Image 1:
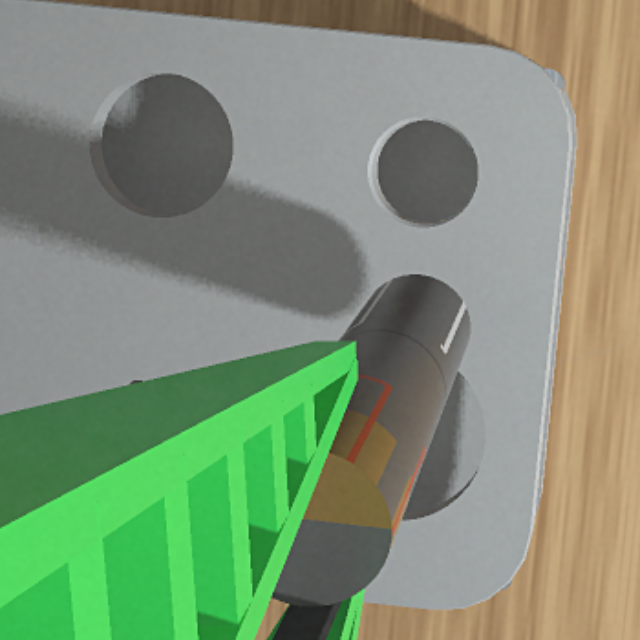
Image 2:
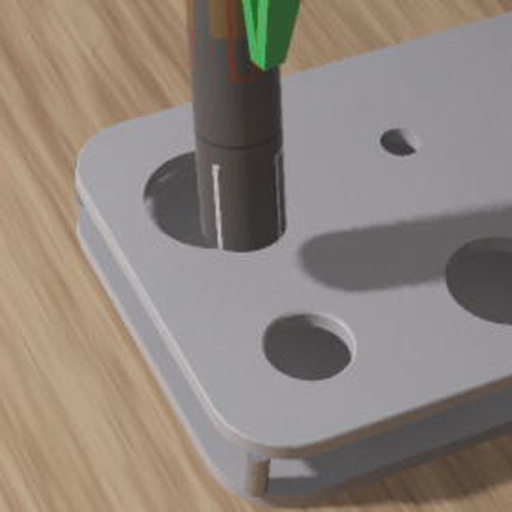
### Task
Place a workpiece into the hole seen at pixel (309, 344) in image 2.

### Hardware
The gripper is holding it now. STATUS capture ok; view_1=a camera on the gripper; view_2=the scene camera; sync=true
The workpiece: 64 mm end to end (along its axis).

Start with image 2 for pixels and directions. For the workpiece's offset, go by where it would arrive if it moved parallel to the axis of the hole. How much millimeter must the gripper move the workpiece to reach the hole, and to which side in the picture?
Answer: 16 mm to the right

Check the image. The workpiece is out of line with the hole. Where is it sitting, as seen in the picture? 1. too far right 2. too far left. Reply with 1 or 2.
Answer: 2

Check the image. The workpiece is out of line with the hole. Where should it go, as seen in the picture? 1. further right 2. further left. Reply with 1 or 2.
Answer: 1

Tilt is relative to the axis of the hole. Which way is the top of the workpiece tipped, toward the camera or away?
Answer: away

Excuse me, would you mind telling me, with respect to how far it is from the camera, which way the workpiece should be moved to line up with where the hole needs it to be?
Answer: Nearer the camera

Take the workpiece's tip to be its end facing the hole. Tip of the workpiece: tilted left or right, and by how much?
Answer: Right by 5.6°

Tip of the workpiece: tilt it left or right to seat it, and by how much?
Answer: Left by 5.6°
